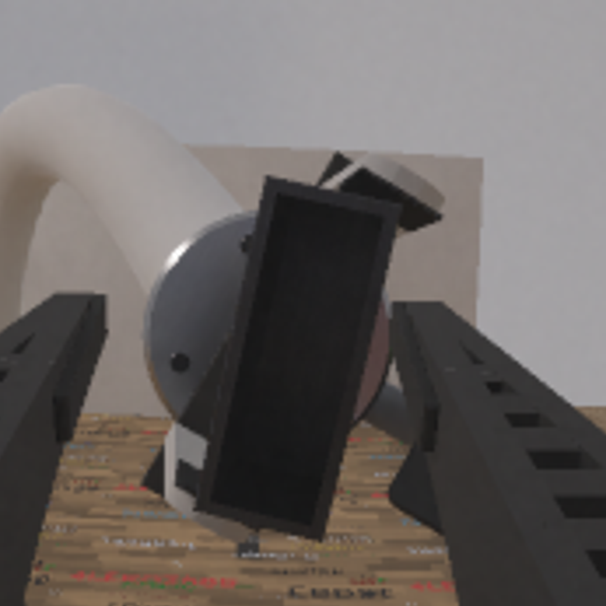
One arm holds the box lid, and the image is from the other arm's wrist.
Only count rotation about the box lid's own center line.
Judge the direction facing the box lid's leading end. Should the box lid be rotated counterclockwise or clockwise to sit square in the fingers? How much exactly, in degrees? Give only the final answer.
clockwise, 17°
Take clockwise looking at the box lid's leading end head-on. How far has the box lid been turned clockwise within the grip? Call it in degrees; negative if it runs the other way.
-17
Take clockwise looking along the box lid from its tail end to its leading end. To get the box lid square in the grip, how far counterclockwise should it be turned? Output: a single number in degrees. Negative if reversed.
17
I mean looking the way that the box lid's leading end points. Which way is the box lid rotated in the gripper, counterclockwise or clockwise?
clockwise
